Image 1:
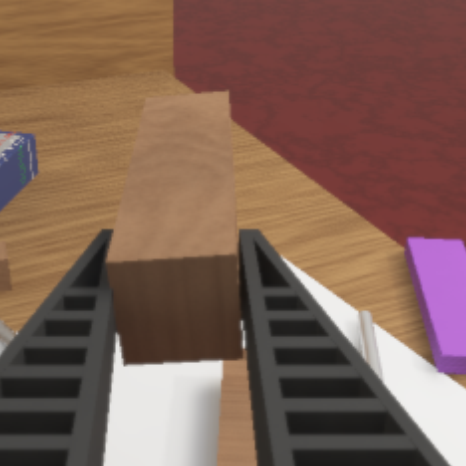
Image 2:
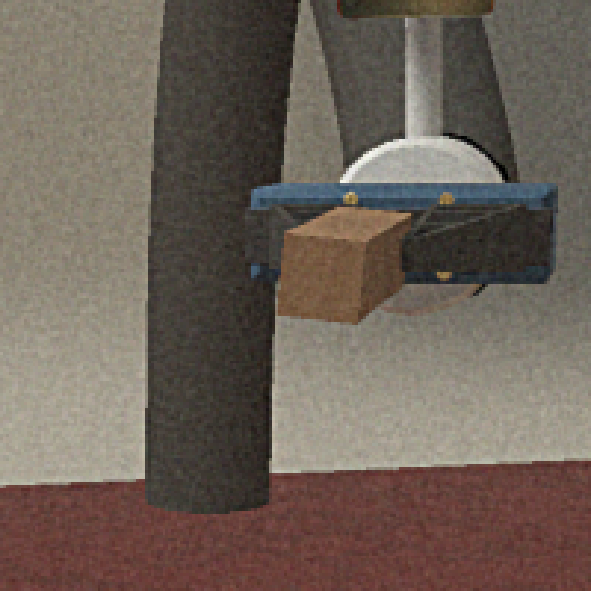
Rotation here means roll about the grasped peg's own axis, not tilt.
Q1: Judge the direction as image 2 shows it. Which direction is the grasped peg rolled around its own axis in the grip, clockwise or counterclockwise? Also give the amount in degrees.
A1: 6° clockwise

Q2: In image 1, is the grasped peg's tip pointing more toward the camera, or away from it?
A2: Away
